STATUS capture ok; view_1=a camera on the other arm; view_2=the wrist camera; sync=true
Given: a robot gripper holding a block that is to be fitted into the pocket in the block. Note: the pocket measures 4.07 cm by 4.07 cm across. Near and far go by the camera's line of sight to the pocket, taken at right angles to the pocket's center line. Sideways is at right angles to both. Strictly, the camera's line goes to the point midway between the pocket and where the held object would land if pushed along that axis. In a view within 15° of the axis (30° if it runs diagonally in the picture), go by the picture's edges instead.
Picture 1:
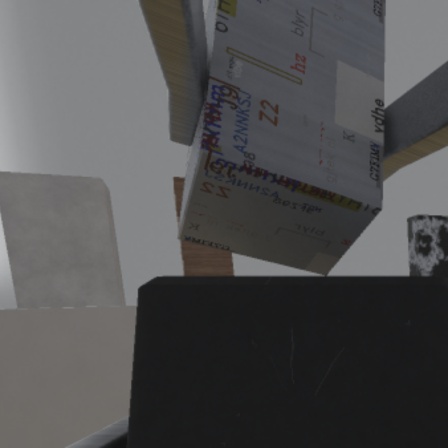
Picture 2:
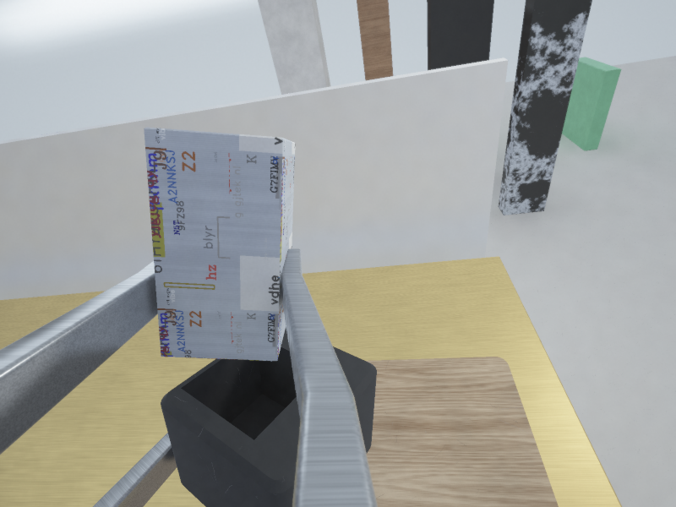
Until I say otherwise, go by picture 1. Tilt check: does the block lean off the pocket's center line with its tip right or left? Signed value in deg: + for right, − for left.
-1

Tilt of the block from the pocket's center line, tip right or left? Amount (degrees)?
Left, 1°

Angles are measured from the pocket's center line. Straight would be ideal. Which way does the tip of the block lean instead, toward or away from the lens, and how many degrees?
Toward the lens, 9°

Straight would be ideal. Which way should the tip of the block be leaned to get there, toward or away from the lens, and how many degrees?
Away from the lens, 9°

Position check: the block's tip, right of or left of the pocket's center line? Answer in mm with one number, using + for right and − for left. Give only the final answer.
-7.5

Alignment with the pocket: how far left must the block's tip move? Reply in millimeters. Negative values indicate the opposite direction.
-7.5

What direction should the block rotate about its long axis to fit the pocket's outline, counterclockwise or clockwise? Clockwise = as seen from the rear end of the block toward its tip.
Clockwise

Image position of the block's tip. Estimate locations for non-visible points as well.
(276, 225)

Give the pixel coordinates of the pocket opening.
(305, 311)

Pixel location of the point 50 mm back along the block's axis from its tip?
(288, 62)

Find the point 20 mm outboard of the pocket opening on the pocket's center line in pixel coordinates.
(308, 232)

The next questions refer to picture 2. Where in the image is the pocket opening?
(255, 377)

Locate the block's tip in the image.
(234, 331)

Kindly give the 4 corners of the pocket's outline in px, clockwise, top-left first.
(180, 388), (256, 334), (324, 368), (254, 440)

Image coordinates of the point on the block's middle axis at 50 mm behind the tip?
(233, 205)

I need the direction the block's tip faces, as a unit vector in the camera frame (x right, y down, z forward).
[-0.07, 0.96, 0.26]

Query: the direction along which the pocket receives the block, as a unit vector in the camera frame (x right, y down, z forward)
[-0.02, 0.92, 0.40]

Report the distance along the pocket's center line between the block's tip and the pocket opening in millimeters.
21.1 mm

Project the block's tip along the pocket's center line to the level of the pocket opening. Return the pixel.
(240, 372)

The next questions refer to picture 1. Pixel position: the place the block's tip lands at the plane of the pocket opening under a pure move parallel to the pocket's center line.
(272, 309)

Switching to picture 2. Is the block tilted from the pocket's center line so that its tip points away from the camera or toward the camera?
Toward

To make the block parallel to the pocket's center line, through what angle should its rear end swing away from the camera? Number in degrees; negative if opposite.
-7
